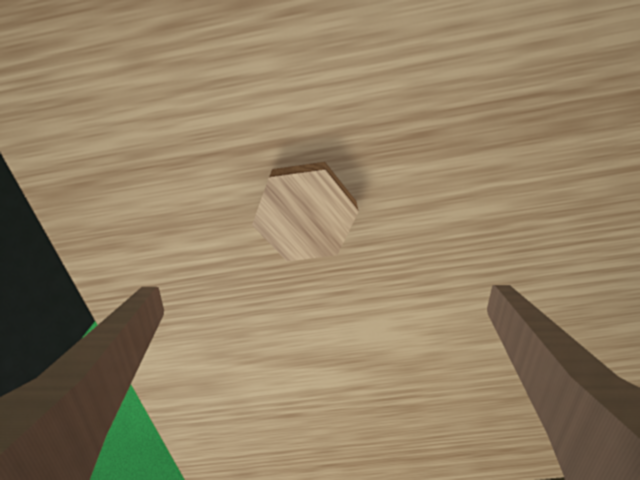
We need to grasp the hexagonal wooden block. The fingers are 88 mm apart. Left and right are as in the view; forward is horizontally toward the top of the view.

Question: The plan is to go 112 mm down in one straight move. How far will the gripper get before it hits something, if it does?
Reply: All the way
